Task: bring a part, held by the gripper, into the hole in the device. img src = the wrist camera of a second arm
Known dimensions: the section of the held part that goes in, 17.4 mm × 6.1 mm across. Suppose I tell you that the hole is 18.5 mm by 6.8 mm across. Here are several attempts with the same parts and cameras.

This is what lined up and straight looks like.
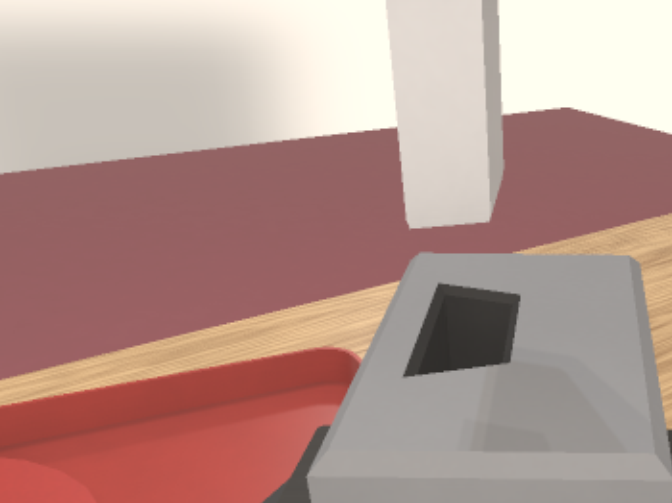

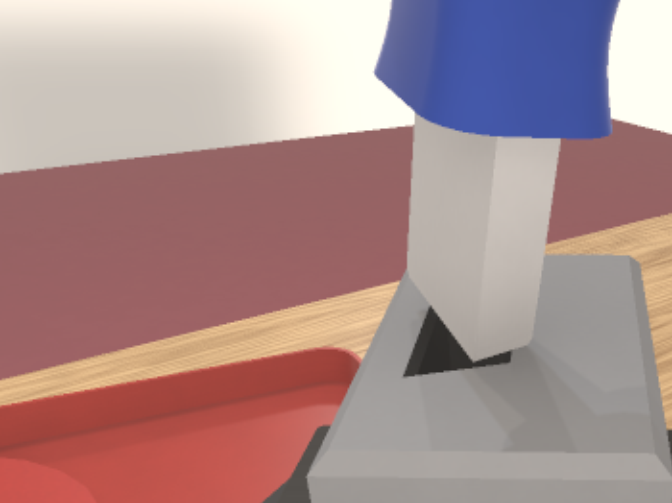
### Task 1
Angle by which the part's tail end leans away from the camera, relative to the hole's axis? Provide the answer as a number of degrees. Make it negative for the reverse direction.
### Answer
-3
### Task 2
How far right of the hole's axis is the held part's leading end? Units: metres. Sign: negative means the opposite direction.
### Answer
0.000
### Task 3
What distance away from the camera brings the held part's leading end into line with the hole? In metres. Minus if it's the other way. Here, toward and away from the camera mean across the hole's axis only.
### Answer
0.000
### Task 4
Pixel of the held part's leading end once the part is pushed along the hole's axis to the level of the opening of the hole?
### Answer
[470, 325]
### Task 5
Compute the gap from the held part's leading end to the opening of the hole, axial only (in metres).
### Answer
0.001

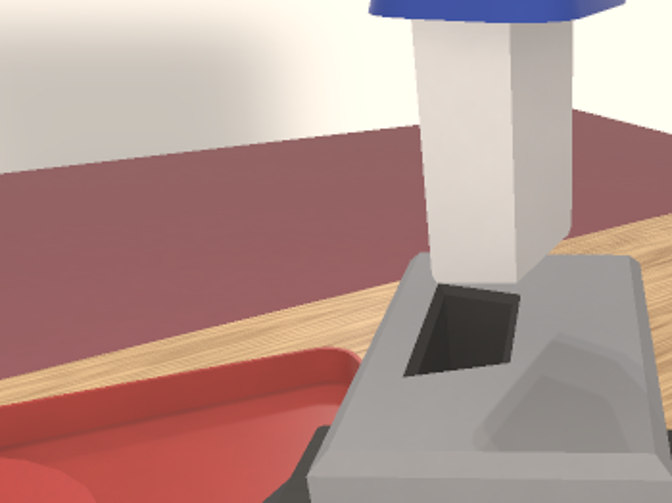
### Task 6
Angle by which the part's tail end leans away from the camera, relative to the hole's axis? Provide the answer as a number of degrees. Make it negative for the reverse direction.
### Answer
0
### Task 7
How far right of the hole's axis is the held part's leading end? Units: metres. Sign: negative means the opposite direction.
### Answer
0.004
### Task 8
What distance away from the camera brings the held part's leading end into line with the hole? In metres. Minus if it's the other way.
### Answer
0.002
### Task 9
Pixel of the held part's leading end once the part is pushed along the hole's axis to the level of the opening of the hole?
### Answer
[514, 335]
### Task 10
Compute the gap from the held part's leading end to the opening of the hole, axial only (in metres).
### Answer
0.007

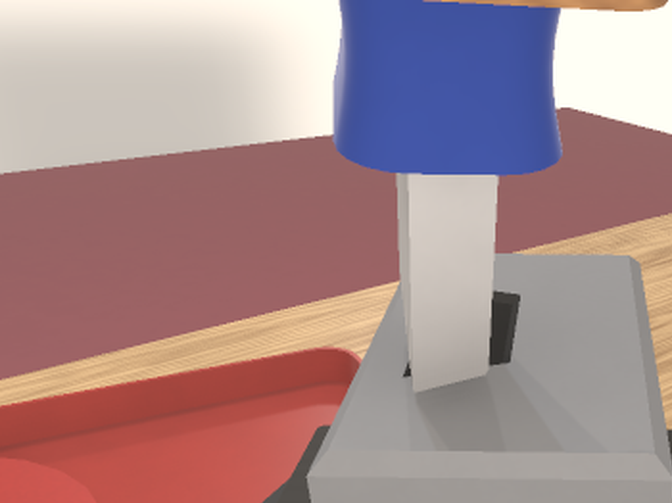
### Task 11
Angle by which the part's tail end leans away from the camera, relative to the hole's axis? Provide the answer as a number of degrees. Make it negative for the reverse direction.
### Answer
-10
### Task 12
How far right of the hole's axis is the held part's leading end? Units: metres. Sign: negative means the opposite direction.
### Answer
-0.002
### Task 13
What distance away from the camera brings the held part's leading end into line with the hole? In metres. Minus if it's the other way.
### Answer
0.004
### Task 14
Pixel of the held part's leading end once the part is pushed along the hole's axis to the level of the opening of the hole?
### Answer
[443, 347]
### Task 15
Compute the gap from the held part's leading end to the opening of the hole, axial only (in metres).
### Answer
0.001

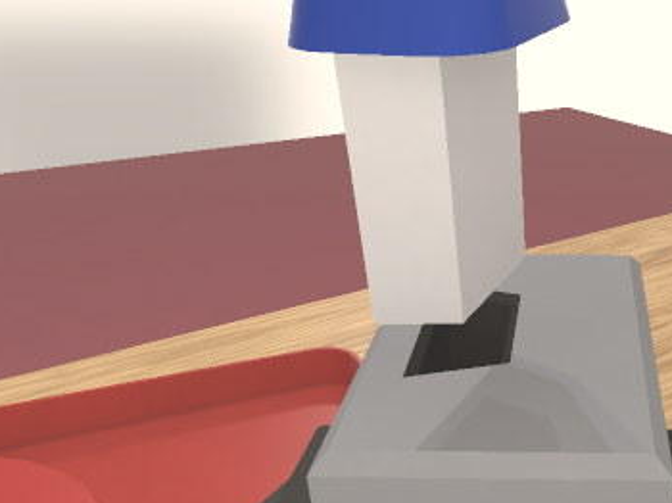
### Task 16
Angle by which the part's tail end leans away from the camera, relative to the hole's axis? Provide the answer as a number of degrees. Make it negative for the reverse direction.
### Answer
-1
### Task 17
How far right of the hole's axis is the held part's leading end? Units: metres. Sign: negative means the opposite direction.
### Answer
0.000
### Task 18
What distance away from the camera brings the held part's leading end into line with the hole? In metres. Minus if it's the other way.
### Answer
0.007
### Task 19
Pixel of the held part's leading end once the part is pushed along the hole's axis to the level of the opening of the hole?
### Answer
[465, 360]
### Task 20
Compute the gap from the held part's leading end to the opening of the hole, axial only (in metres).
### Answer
0.007

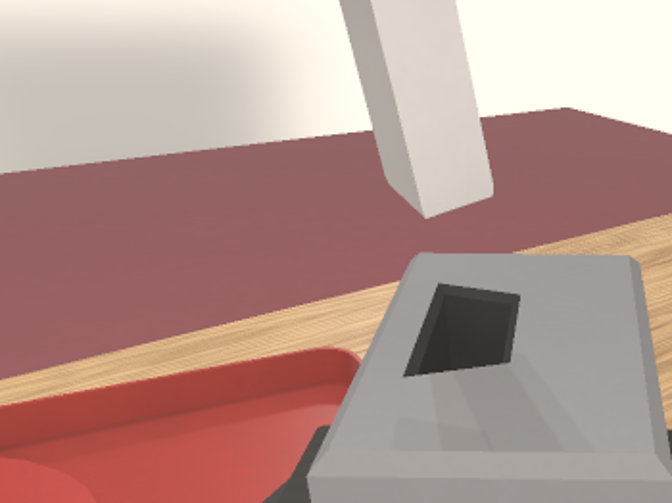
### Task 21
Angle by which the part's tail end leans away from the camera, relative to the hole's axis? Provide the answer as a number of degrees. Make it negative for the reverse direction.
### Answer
4
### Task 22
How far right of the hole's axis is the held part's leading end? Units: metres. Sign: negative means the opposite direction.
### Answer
-0.002
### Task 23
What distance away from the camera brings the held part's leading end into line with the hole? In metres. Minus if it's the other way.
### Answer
0.000
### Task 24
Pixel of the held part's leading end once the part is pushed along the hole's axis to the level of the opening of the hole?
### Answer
[449, 325]
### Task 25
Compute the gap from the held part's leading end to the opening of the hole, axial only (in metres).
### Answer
0.012

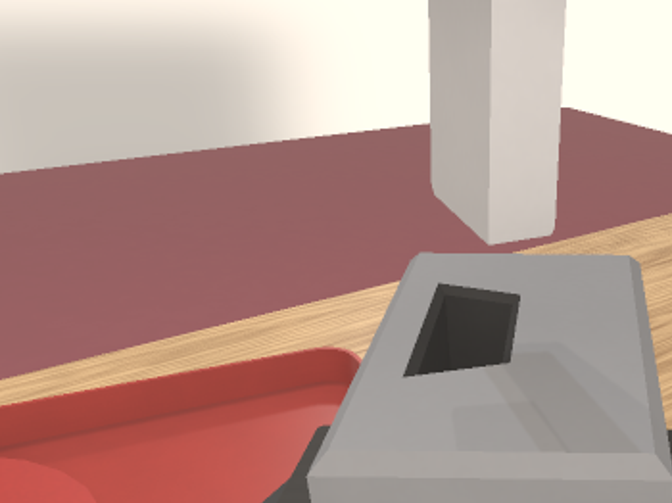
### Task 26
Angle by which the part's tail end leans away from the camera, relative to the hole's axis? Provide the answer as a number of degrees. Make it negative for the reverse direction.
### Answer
3
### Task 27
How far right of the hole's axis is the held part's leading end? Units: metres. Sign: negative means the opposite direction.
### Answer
0.002
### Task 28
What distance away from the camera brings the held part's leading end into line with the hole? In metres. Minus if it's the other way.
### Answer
0.000
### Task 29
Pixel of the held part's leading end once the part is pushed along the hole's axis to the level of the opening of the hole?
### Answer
[497, 326]
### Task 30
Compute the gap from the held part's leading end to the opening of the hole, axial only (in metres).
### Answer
0.010
